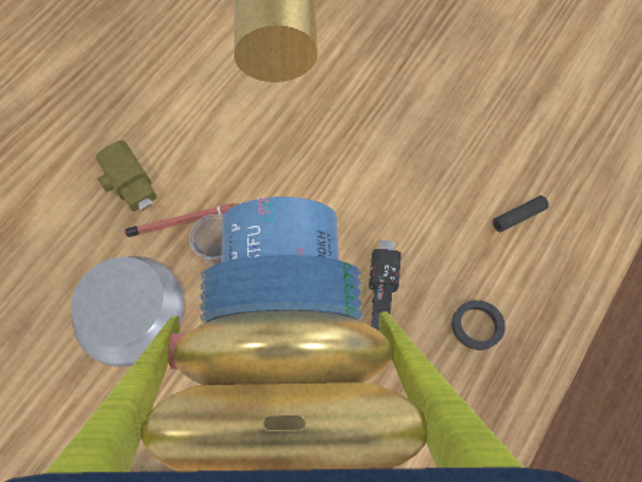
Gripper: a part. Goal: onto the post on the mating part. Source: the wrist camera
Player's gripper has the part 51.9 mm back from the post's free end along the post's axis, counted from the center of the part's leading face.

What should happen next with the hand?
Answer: It's lined up and straight, so push it straight on.
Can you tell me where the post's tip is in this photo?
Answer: (275, 56)
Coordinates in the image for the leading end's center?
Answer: (279, 219)
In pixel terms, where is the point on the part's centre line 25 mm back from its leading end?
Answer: (281, 311)
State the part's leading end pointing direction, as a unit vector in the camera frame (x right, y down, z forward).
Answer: [-0.01, -0.96, 0.27]
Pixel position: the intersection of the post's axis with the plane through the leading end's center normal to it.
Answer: (279, 219)
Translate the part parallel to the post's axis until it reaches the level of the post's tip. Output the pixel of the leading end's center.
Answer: (275, 56)
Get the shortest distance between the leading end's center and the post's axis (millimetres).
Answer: 0.0
